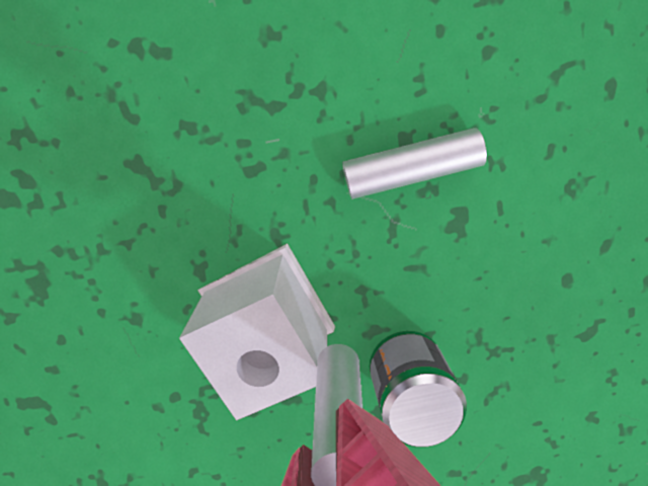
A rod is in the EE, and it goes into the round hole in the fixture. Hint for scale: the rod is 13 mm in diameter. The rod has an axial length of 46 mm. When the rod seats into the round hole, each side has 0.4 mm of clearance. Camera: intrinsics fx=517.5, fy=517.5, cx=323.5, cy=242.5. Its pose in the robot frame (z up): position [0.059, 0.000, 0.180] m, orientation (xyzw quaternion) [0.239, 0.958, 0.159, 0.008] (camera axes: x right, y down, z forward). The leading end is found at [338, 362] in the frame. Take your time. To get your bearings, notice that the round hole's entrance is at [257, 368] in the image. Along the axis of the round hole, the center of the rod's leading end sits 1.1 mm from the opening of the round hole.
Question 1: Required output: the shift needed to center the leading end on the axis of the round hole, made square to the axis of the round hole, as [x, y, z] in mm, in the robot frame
[24.3, -8.6, -2.2]
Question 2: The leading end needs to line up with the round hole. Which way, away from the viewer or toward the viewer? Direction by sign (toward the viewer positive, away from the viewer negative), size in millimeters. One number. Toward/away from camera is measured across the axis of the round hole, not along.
-7
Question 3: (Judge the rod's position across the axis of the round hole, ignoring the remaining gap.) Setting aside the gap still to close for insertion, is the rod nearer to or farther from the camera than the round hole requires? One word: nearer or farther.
nearer
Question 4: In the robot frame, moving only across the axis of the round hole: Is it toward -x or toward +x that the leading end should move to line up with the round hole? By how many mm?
+x, 24 mm
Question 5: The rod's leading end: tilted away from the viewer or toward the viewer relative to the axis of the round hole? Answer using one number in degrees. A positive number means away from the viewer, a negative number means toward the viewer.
0
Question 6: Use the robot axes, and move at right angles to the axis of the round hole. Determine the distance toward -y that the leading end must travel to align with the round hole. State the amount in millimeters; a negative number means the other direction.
9
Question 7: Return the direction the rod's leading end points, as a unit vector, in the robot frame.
[-0.09, 0.00, -1.00]
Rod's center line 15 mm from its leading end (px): [338, 391]
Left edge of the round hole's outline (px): [236, 366]
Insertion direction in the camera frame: [0.02, -0.35, 0.94]
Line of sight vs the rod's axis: 33°
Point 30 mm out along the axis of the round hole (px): [242, 434]
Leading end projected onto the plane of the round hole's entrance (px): [338, 360]
